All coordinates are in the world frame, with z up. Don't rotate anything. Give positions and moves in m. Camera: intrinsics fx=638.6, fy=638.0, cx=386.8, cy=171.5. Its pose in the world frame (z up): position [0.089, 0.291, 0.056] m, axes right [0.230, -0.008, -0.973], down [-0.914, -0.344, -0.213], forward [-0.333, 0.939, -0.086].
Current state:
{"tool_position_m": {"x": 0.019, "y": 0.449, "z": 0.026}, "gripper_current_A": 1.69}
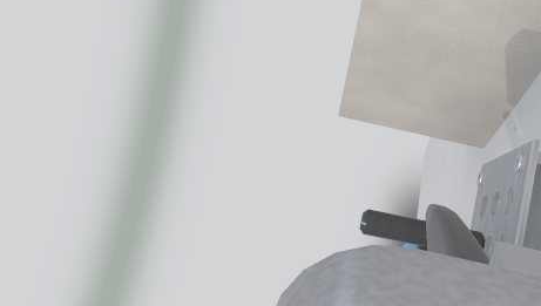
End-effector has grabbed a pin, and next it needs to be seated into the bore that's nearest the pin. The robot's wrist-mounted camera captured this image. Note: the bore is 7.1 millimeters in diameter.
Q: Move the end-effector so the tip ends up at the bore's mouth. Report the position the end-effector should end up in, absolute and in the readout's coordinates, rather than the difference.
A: {"x": 0.018, "y": 0.449, "z": 0.024}
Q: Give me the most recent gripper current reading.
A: 1.69 A
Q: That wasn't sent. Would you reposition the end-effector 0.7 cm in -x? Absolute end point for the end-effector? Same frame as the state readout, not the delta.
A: {"x": 0.012, "y": 0.449, "z": 0.026}
